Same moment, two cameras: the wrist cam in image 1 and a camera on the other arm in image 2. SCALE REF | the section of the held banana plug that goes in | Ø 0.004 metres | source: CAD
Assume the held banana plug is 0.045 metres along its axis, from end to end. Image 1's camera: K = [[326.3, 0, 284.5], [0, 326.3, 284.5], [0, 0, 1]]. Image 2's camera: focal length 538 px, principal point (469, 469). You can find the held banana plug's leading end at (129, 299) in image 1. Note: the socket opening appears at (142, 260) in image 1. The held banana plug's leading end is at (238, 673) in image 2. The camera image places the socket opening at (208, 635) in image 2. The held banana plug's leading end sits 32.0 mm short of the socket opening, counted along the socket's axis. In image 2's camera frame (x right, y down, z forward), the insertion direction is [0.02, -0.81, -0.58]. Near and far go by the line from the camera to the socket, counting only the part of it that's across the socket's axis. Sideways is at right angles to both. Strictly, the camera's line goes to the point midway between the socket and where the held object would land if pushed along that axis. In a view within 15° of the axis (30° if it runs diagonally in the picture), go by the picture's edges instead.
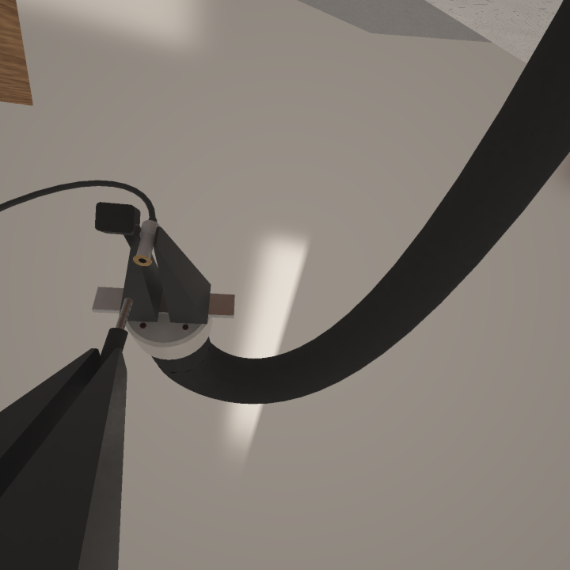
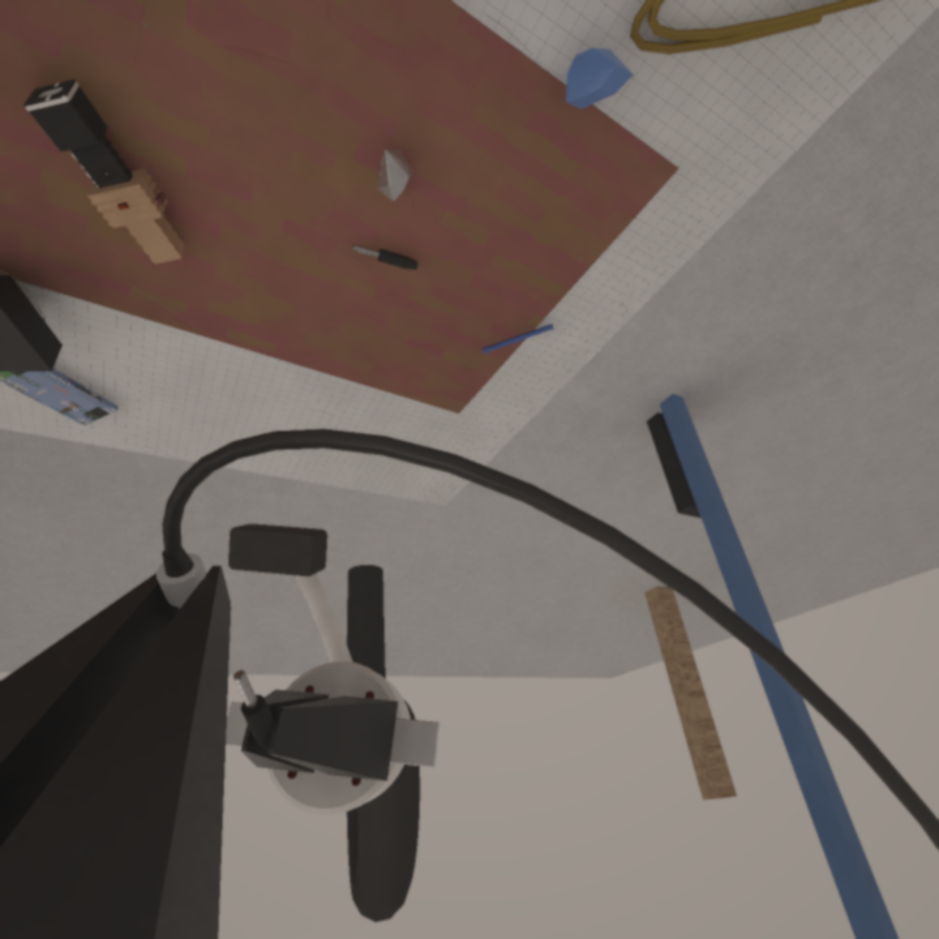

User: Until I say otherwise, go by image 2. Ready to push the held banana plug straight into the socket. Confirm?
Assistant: Not yet. Tilt the held banana plug's tail end 3 degrees away from the viewer, pivoting on its leading end. Move the held banana plug 3.8 mm to the left and 7.9 mm toward the viewer. Then push it straight in.
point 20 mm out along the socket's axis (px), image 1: (135, 289)
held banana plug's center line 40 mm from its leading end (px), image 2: (268, 738)
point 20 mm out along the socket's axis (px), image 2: (225, 676)
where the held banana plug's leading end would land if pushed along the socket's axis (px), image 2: (214, 611)
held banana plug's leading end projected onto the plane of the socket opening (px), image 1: (142, 251)

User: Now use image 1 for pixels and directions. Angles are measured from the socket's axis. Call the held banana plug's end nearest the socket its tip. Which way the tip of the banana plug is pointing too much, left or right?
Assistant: It points too much to the right.
